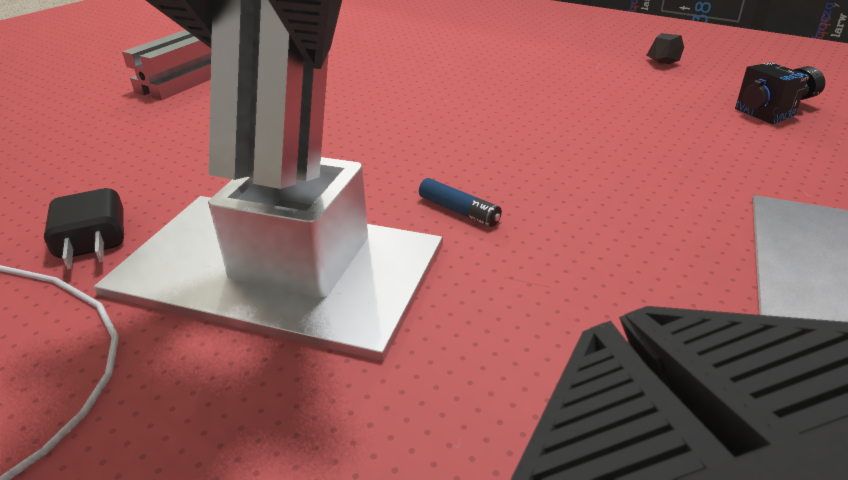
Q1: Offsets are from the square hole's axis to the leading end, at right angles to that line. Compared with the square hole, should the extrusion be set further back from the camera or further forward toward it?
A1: Further back
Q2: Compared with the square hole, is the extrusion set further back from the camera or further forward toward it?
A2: Further forward
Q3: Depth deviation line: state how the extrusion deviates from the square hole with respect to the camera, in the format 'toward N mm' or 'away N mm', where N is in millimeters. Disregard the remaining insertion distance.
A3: toward 8 mm
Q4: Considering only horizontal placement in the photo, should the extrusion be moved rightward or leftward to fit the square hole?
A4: It should be moved rightward.
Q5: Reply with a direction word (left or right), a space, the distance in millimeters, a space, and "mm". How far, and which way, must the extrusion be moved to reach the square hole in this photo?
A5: right 8 mm
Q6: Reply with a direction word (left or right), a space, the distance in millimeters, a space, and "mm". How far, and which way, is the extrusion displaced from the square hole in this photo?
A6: left 8 mm
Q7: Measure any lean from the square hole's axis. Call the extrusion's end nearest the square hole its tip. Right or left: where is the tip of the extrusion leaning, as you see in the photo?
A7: left
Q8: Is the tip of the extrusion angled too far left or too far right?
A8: Too far left
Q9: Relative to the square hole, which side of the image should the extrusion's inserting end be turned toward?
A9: Right
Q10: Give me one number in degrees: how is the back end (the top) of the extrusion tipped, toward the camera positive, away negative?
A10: -16°
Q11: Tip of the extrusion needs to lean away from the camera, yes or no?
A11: Yes
